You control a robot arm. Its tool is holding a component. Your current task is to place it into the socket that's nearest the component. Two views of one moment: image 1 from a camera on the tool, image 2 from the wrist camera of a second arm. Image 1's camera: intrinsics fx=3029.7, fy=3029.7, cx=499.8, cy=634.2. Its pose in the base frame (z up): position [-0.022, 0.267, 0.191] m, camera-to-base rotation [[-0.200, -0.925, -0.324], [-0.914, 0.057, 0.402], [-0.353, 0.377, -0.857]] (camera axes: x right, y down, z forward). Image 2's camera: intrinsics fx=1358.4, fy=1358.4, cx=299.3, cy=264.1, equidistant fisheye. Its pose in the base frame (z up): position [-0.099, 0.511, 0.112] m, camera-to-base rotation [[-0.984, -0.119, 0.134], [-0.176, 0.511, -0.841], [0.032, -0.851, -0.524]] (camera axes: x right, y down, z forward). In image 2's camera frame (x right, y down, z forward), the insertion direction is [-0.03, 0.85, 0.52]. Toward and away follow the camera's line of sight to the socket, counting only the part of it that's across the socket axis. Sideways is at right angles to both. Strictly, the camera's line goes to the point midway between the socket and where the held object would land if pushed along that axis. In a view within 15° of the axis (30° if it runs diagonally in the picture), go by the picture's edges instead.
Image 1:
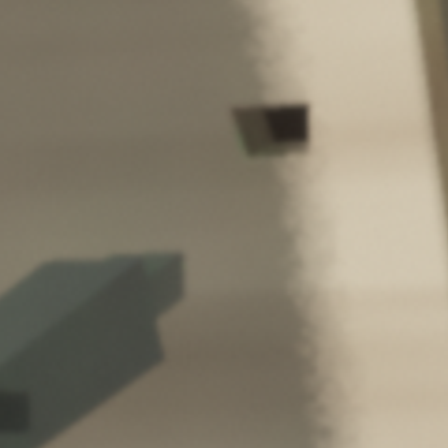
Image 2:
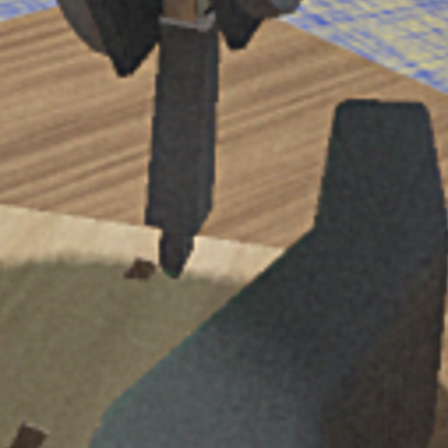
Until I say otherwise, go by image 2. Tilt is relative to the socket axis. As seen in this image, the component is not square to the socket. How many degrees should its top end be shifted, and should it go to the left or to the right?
3 degrees, to the left
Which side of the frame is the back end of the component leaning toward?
Right
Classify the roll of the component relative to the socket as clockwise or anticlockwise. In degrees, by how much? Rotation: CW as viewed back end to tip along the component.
0°
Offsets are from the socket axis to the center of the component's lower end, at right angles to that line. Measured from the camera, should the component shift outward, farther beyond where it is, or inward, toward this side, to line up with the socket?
Outward
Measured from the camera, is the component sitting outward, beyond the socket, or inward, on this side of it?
Inward
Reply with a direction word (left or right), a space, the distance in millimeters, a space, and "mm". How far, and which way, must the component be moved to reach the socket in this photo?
left 4.5 mm
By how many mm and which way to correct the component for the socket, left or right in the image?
4.5 mm left
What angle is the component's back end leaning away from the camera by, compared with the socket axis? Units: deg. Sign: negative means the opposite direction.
-4
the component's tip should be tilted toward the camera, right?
yes
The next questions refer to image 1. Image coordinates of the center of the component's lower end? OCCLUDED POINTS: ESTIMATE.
(170, 261)
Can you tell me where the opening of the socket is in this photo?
(272, 132)
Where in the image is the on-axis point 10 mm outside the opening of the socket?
(206, 169)
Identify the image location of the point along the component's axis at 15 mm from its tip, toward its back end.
(58, 345)
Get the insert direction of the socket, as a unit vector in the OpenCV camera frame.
[0.35, -0.38, 0.86]
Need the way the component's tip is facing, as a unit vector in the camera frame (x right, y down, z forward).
[0.38, -0.45, 0.81]
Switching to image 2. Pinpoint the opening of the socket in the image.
(142, 268)
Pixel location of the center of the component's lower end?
(175, 273)
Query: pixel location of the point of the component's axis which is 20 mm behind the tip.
(183, 141)
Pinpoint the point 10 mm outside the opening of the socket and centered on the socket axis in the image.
(140, 205)
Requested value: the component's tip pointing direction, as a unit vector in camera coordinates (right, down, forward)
[-0.10, 0.81, 0.57]
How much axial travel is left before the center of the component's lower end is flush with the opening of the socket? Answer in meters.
0.0046 m
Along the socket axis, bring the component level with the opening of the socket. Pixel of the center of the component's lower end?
(176, 303)
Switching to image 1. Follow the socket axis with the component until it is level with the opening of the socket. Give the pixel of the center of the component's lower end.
(201, 243)
